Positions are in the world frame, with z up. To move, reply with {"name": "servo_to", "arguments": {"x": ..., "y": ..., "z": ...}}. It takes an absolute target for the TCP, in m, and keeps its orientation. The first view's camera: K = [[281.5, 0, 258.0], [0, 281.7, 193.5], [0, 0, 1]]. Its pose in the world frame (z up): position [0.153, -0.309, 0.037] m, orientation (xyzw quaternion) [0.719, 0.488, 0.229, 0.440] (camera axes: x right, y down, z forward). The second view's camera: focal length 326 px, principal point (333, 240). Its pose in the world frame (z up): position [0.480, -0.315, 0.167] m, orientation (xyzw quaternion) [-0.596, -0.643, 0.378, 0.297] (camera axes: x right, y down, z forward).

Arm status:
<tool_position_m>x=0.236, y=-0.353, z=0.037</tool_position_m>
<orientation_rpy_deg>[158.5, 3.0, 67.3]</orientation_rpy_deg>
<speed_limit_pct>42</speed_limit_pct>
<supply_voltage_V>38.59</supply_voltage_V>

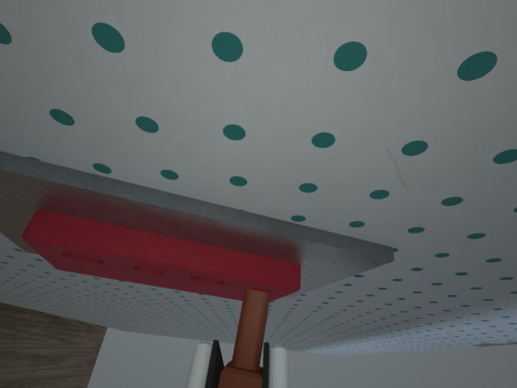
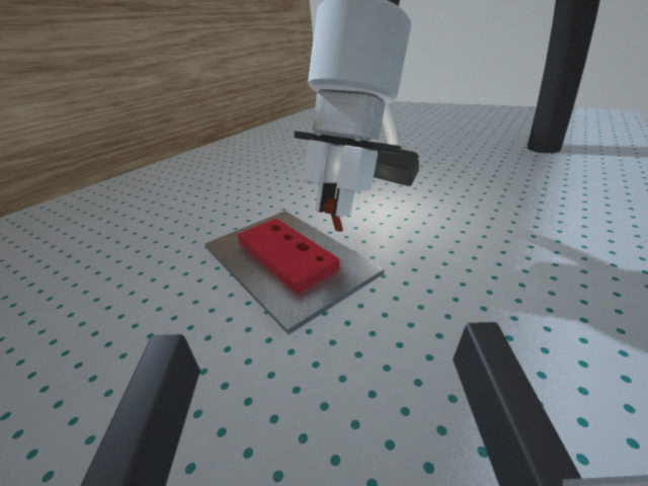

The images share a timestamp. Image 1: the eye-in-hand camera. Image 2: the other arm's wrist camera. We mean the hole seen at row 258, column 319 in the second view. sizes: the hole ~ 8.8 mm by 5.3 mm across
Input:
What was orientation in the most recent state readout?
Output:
[158.5, 3.0, 67.3]
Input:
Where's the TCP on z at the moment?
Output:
0.037
